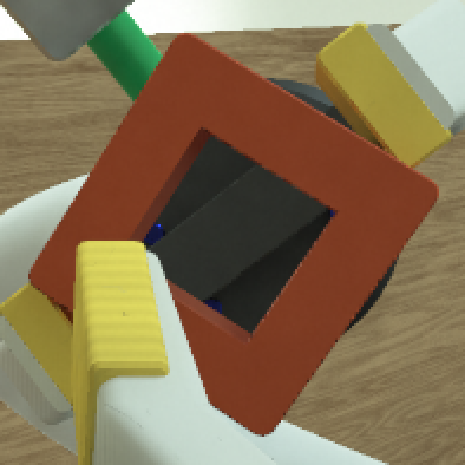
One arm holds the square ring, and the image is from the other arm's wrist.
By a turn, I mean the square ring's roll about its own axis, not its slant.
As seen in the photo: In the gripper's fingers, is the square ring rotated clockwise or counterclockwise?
counterclockwise
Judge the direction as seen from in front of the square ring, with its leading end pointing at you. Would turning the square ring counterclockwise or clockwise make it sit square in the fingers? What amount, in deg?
clockwise, 19°
